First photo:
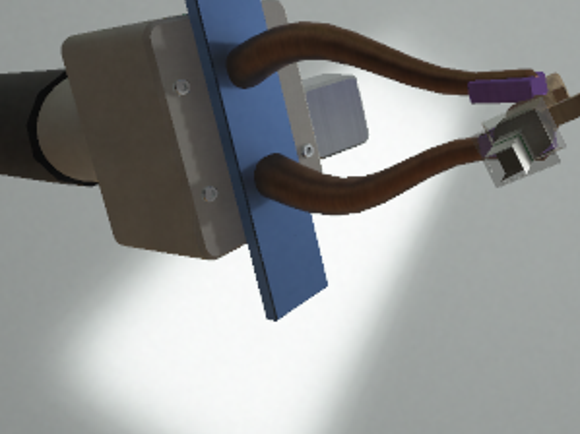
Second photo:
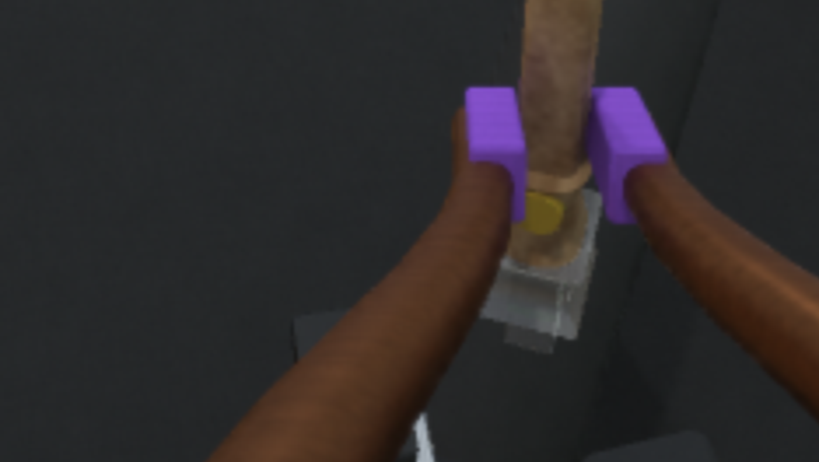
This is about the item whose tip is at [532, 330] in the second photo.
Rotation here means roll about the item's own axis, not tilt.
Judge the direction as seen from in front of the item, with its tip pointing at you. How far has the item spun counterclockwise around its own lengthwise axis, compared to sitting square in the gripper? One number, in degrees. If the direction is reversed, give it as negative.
16
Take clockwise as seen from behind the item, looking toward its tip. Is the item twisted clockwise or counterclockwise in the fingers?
Clockwise
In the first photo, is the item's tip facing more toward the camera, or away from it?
Toward
